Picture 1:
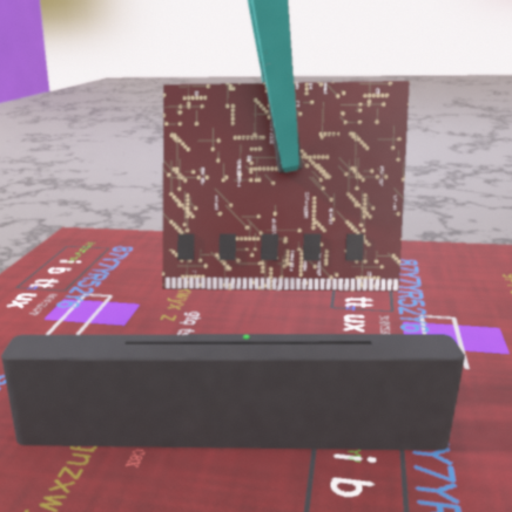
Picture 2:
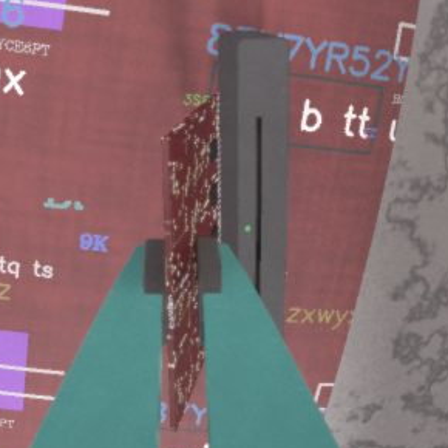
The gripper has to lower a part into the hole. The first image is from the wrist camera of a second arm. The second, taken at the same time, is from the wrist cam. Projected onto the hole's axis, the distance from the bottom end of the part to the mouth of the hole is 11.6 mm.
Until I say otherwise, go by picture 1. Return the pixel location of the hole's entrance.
[246, 342]
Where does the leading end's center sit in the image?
[278, 290]
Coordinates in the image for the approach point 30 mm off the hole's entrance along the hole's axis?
[248, 254]
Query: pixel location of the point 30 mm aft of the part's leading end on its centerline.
[281, 199]
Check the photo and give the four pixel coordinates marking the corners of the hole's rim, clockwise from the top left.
[129, 341], [367, 341], [368, 344], [128, 344]
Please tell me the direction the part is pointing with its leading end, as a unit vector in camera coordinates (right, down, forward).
[-0.01, 0.99, 0.13]
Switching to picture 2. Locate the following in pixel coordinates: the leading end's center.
[218, 212]
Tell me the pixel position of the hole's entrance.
[258, 227]
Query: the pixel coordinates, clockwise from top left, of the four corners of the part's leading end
[214, 98], [219, 98], [220, 314], [216, 314]
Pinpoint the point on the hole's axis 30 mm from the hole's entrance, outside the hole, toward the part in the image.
[281, 259]
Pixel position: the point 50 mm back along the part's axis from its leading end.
[185, 271]
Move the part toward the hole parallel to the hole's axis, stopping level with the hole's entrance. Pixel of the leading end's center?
[211, 201]
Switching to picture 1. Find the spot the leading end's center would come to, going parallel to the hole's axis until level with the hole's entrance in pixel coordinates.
[277, 321]
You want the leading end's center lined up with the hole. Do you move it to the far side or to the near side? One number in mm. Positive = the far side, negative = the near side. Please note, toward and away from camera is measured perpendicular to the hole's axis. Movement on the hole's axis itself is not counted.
-17
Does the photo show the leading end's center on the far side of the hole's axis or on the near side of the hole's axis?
Far side
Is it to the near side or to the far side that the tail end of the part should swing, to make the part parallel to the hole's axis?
Near side
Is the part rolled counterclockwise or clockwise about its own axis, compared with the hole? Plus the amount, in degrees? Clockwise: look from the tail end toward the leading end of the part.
0.0 degrees
